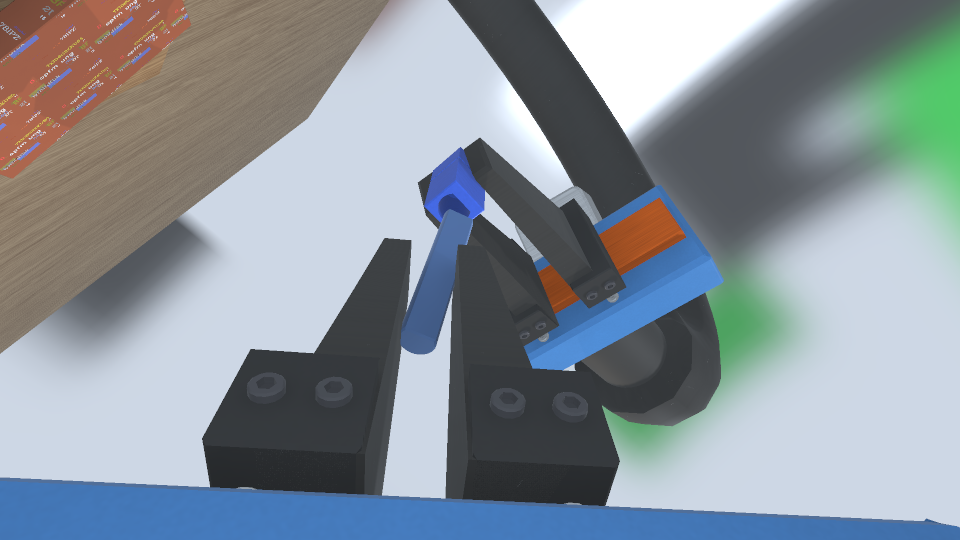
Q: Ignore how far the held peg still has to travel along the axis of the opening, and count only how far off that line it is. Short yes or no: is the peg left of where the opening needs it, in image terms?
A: No
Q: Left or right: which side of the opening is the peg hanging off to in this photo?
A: right
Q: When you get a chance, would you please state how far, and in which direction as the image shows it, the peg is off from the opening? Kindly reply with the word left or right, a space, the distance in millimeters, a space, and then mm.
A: right 1.7 mm
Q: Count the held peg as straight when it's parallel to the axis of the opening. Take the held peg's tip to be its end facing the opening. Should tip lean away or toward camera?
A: away
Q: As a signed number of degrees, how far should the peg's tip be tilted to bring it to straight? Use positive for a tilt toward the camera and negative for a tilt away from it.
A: -8°
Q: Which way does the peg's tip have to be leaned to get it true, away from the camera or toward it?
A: Away
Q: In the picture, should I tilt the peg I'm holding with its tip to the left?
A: Yes
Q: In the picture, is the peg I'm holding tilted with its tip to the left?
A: No
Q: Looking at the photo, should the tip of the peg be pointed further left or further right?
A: It should be pointed further left.
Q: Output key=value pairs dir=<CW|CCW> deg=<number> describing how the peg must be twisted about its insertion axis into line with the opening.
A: dir=CW deg=24
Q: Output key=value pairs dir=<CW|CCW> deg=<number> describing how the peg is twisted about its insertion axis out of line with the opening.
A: dir=CCW deg=24
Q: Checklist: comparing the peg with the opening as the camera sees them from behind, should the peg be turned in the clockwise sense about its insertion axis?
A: Yes
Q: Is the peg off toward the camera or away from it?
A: toward
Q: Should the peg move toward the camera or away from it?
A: away
